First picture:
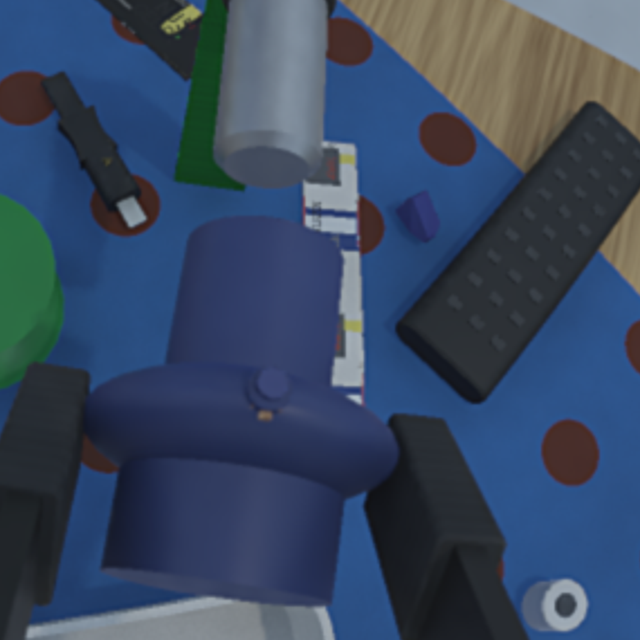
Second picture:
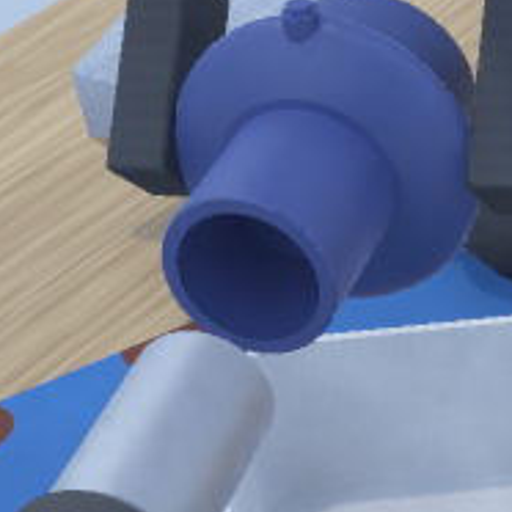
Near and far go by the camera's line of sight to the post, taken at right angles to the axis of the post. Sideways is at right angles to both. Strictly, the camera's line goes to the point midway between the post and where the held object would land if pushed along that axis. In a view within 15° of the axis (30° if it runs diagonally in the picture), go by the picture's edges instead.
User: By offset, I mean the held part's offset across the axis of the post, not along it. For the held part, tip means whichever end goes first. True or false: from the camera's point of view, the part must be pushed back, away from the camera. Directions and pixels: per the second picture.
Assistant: True

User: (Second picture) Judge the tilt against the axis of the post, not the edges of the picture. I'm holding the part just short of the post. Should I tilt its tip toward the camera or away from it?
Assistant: Toward the camera.

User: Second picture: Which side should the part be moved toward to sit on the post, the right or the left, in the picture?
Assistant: right
